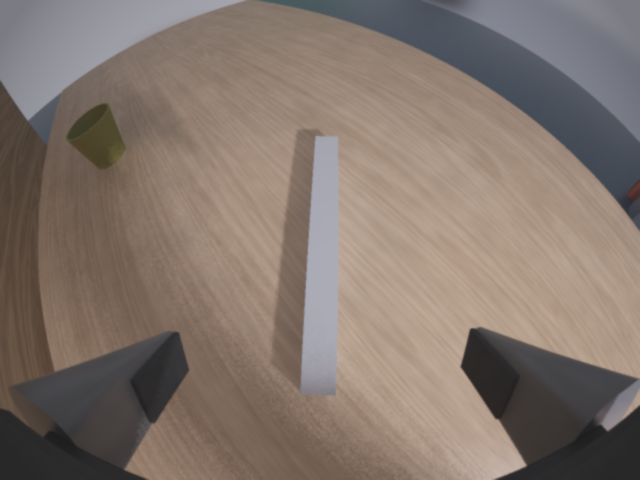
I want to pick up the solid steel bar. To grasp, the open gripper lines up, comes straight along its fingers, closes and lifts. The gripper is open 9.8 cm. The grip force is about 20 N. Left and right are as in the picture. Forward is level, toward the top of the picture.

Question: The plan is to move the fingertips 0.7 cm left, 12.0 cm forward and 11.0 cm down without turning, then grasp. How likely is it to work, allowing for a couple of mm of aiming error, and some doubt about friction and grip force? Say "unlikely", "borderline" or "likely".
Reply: borderline
